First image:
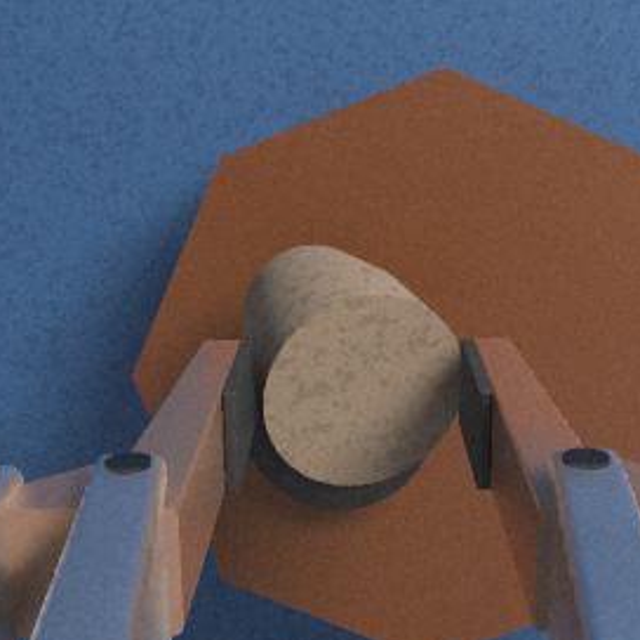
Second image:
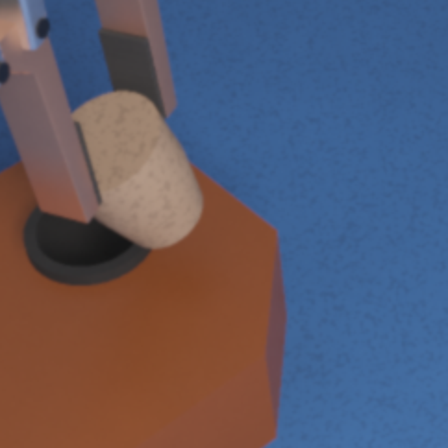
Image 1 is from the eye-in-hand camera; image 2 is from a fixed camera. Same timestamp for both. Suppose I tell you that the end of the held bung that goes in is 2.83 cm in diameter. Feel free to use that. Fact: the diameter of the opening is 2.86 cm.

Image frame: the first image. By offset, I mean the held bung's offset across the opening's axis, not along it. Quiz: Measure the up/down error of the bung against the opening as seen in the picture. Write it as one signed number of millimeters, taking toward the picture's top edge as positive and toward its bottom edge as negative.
+22 mm
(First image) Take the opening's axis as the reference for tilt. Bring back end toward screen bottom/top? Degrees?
Toward screen top, 11.9°
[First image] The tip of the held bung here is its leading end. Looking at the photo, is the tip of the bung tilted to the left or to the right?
To the left.
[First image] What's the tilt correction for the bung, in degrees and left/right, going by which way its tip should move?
16.9° right
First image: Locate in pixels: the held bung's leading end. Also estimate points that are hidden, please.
[308, 307]
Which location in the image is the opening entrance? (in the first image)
[338, 416]
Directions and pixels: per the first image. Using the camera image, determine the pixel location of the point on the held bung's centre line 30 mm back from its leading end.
[361, 385]
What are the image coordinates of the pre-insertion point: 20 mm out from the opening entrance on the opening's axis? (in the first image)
[336, 452]
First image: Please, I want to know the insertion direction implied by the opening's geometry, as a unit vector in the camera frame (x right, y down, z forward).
[-0.01, -0.19, 0.98]
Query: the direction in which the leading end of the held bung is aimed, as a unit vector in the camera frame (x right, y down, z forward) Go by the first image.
[-0.30, -0.38, 0.87]
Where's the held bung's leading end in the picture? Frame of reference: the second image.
[164, 211]
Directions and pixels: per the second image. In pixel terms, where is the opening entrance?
[88, 227]
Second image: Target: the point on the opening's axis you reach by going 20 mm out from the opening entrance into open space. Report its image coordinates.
[75, 173]
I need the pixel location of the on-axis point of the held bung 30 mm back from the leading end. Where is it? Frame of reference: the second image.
[108, 148]
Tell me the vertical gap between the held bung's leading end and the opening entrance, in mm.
9 mm
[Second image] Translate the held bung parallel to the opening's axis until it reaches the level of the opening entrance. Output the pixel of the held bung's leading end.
[169, 236]
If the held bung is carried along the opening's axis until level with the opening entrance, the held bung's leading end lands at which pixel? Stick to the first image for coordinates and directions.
[310, 296]
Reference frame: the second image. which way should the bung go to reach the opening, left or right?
left
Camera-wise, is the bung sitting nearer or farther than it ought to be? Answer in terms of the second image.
nearer
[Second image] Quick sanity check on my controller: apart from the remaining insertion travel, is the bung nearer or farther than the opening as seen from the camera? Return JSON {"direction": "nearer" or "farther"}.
{"direction": "nearer"}
